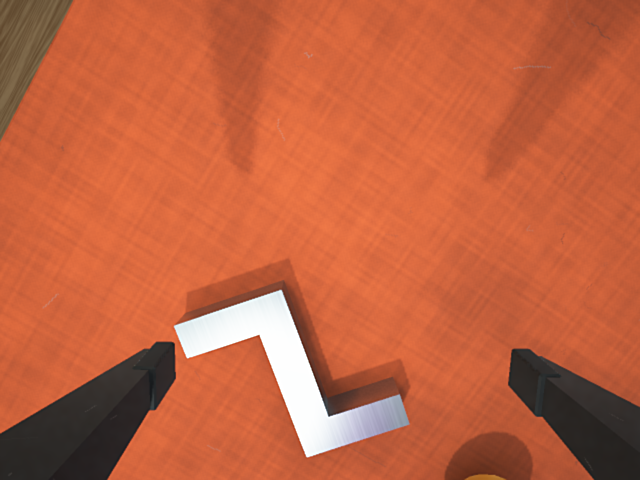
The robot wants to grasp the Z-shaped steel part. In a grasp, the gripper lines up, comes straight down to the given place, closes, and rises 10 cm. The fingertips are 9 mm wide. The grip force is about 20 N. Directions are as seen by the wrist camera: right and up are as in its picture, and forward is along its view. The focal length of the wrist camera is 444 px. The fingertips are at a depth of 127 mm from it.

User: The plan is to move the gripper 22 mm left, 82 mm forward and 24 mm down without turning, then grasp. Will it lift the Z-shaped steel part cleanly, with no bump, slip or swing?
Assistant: Yes.
